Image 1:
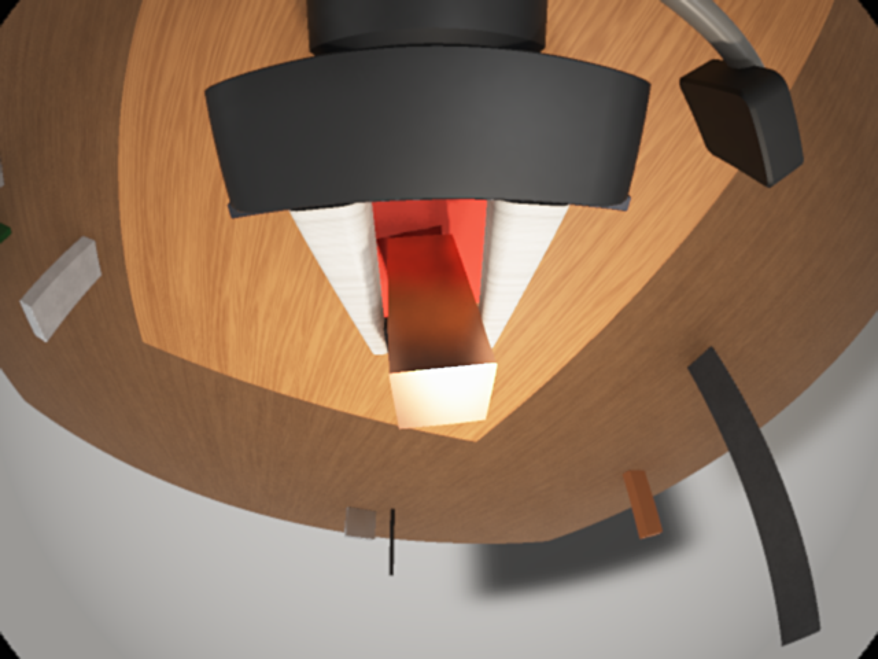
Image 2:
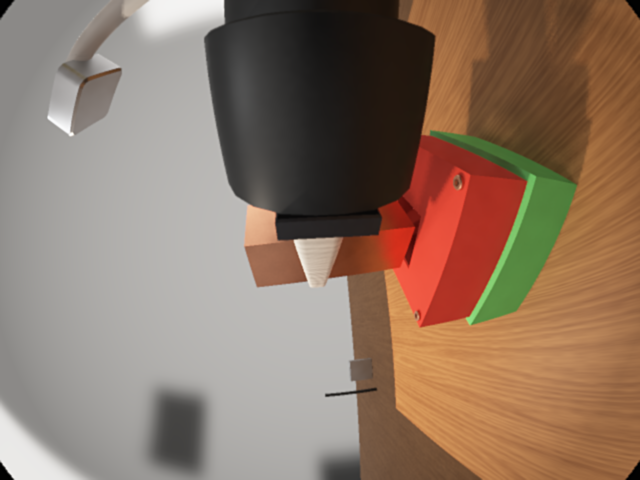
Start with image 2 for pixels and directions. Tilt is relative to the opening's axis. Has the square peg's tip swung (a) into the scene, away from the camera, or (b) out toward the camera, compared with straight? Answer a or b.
a
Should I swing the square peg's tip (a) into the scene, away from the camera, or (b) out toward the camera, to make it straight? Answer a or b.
b
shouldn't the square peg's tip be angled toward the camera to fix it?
yes
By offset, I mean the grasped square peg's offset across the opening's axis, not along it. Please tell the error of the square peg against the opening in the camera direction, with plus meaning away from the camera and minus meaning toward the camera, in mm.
-4 mm
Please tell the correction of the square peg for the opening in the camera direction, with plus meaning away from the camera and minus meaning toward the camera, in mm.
+4 mm
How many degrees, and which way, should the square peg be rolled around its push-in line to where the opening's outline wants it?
10.5° counterclockwise.
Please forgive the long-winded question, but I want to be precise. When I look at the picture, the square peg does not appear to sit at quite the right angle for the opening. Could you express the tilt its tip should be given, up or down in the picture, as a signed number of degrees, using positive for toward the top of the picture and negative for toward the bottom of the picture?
-3.3°
